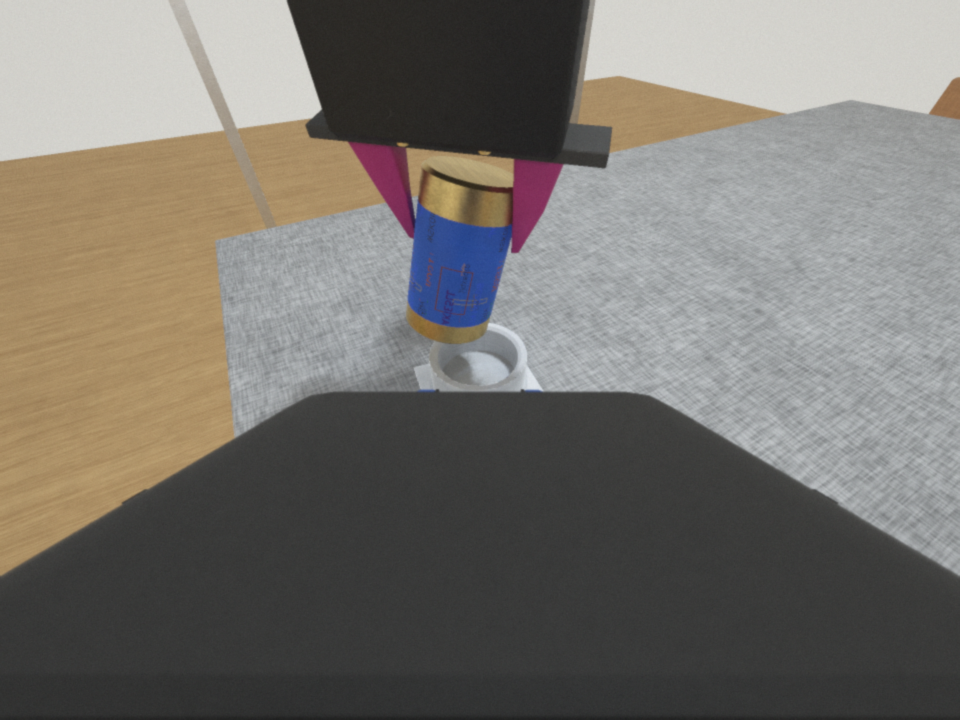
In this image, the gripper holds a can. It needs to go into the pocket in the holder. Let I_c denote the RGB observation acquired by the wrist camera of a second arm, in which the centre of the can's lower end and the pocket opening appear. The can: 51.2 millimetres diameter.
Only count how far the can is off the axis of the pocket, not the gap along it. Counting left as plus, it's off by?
18.5 mm
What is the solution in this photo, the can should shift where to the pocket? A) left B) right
B
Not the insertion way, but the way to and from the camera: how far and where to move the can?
7.6 mm closer to the camera
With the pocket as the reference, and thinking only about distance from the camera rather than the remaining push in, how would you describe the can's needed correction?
Closer to the camera
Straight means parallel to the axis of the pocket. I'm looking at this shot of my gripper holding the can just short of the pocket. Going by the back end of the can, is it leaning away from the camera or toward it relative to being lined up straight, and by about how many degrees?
Away from the camera, 6°
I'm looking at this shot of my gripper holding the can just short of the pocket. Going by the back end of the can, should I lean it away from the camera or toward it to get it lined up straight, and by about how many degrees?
Toward the camera, 6°
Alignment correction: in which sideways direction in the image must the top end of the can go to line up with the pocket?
Left
